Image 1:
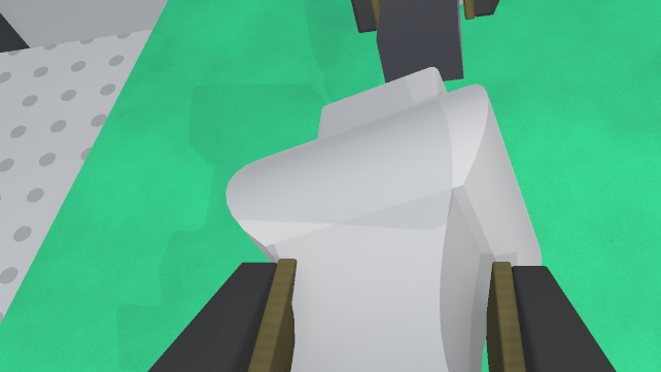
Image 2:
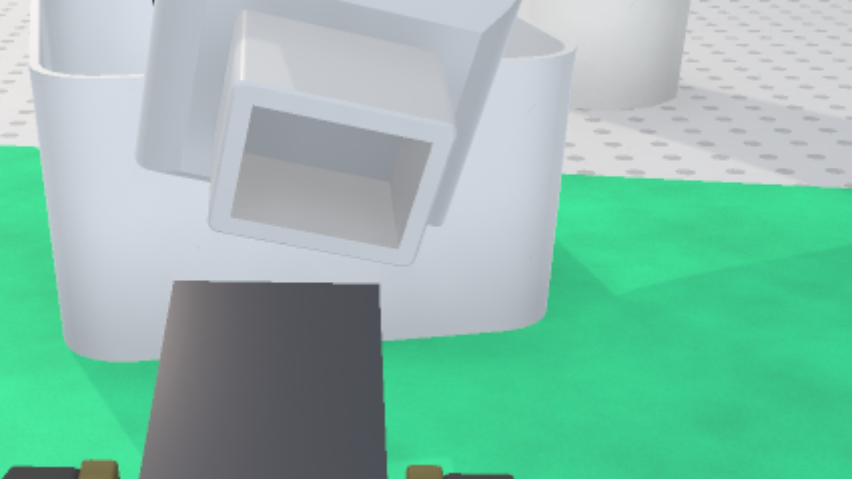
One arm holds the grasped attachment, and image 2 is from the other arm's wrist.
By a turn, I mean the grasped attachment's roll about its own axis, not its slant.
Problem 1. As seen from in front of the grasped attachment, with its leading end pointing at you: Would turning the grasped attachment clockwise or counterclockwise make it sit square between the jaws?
counterclockwise

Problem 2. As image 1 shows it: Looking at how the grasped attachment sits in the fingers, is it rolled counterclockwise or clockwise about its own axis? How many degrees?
counterclockwise, 21°

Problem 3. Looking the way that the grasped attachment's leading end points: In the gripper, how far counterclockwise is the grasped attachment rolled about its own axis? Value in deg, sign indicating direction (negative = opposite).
+21

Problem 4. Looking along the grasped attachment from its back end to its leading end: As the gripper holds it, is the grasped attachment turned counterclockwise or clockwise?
counterclockwise
